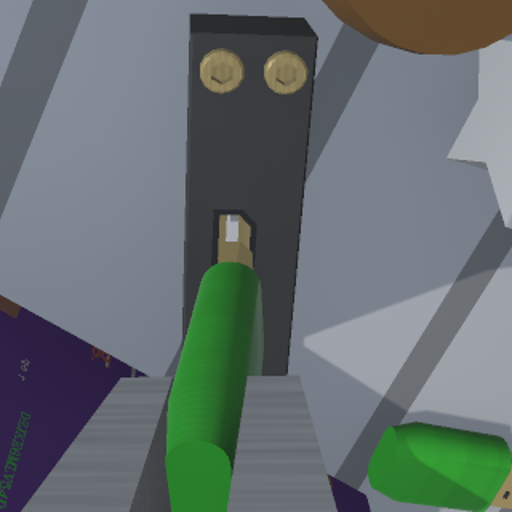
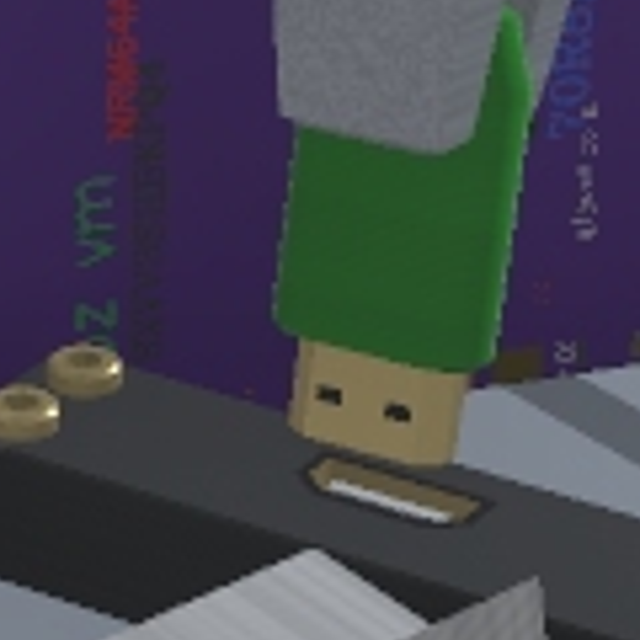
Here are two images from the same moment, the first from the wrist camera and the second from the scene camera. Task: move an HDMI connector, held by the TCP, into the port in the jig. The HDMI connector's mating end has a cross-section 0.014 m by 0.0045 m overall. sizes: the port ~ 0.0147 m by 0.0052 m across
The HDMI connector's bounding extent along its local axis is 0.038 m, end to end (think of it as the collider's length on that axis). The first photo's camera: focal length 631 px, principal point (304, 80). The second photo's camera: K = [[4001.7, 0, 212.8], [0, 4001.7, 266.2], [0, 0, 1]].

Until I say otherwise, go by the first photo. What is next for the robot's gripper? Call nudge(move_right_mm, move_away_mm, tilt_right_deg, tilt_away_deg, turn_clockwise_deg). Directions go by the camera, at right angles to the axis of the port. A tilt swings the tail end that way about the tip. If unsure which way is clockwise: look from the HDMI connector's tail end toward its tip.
nudge(-0.6, -1.9, 11, 2, 6)
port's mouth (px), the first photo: (233, 253)
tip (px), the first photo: (240, 277)
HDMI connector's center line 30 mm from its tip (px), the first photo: (212, 430)
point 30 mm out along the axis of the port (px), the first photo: (249, 392)
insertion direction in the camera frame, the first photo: [-0.17, -0.33, 0.93]
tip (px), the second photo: (367, 445)
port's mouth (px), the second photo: (389, 493)
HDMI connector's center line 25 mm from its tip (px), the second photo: (407, 155)
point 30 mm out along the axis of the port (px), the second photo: (402, 162)
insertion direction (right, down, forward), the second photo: [-0.01, 0.90, 0.43]
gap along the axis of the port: 4.3 mm
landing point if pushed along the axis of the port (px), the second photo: (365, 491)
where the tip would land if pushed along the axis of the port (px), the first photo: (238, 261)
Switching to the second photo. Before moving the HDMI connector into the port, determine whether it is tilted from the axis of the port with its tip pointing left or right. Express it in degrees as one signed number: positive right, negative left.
-6
